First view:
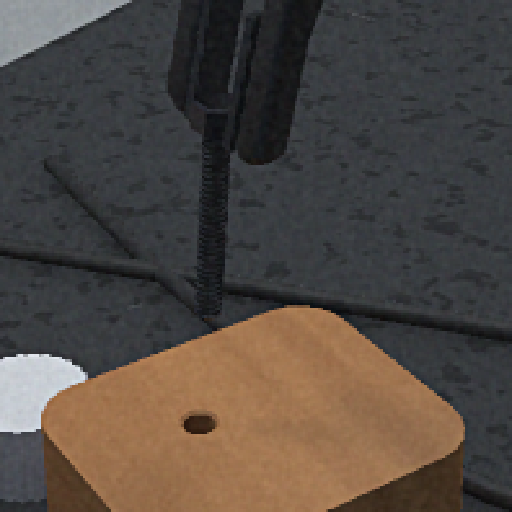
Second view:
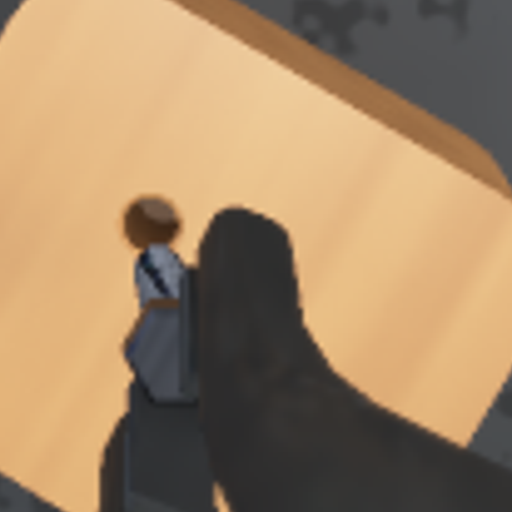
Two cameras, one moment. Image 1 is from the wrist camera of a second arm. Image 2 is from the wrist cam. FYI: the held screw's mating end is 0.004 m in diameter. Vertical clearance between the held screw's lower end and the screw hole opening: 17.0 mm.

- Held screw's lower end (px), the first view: (208, 312)
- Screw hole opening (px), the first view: (199, 422)
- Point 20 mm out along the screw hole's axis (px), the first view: (195, 298)
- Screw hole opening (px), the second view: (150, 226)
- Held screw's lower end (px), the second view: (158, 270)
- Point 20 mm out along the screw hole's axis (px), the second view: (133, 264)
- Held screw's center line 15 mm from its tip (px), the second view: (167, 309)
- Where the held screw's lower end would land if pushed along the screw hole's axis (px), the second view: (171, 236)
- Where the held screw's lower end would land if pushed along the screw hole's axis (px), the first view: (210, 416)

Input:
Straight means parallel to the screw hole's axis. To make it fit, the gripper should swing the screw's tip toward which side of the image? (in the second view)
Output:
Right

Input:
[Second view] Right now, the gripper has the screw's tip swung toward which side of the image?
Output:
Left

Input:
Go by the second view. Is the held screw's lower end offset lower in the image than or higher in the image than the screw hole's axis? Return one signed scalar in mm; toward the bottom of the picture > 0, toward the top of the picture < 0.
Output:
0.8

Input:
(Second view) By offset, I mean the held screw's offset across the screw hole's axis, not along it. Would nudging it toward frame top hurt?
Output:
No

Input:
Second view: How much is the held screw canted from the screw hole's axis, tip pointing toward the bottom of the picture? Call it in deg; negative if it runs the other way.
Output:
-1

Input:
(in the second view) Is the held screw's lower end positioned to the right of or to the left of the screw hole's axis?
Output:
Right

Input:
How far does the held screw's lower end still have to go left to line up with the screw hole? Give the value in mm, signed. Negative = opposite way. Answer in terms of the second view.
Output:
1.8

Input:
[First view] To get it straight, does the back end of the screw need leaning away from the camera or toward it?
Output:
Toward the camera

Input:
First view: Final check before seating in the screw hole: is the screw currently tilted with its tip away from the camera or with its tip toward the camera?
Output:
It is tilted with its tip 5° toward the camera.
